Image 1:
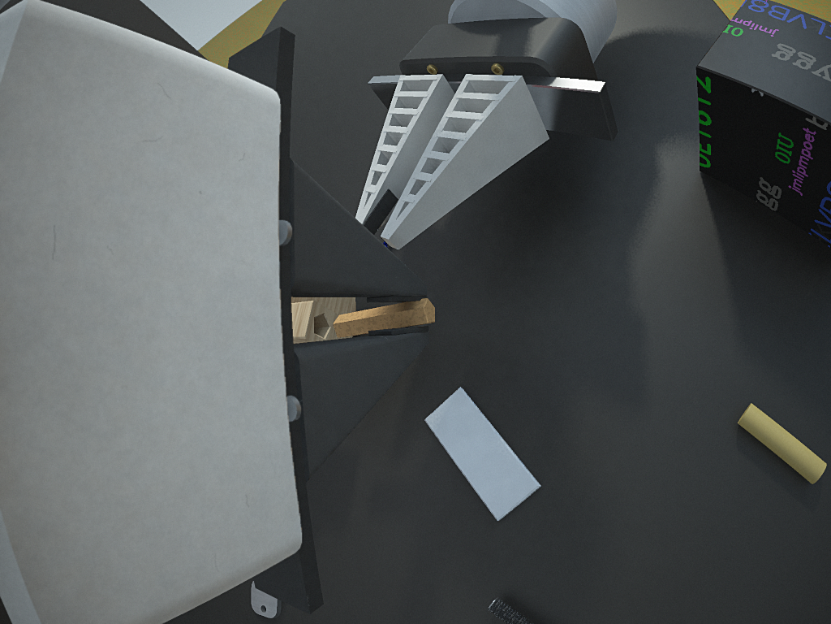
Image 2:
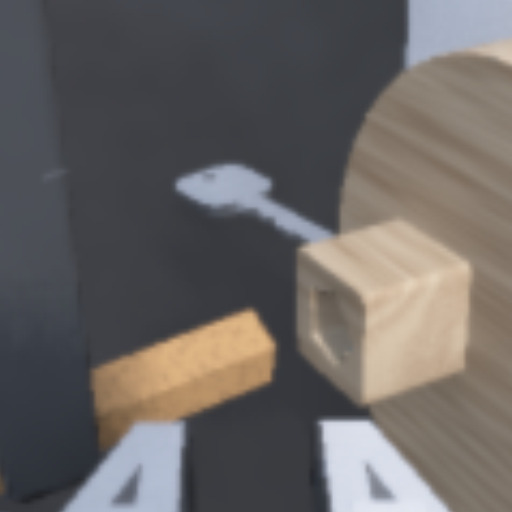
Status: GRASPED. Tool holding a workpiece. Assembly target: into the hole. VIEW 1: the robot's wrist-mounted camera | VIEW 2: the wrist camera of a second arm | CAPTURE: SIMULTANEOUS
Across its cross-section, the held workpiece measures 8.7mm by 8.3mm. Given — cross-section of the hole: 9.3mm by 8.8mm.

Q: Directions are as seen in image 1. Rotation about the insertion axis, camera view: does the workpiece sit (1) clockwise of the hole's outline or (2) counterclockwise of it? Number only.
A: 2
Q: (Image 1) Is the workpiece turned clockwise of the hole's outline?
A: No.
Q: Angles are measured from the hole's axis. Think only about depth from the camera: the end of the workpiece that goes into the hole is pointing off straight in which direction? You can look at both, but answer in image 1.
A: Toward the camera
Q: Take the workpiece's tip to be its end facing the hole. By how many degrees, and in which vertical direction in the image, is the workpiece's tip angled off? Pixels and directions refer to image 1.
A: 5° down
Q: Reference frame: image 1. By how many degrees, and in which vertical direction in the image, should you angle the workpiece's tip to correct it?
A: 5° up
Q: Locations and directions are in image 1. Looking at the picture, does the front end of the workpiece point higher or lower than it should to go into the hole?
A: lower
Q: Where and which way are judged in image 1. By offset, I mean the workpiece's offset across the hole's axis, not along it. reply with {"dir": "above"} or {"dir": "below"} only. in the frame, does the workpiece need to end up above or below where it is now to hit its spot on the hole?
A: {"dir": "above"}
